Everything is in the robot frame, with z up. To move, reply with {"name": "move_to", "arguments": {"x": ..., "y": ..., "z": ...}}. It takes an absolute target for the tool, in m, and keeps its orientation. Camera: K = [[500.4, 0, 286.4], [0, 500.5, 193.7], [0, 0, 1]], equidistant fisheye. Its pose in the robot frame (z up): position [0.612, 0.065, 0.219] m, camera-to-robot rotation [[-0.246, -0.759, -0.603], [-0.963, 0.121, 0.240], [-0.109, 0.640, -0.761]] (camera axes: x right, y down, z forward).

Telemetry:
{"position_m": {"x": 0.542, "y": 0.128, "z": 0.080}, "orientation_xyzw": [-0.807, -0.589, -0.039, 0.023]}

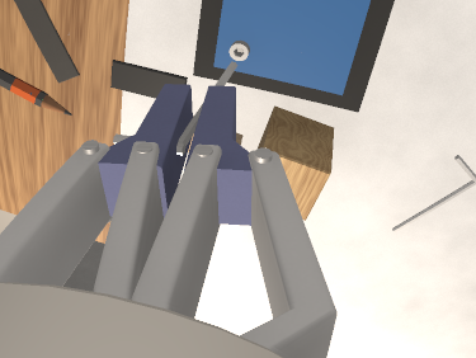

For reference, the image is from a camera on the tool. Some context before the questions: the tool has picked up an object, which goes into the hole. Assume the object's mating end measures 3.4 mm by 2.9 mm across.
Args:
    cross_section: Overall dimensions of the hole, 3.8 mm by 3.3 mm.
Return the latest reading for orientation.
[-0.807, -0.589, -0.039, 0.023]
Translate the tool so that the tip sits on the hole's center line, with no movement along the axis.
{"name": "move_to", "arguments": {"x": 0.543, "y": 0.128, "z": 0.080}}
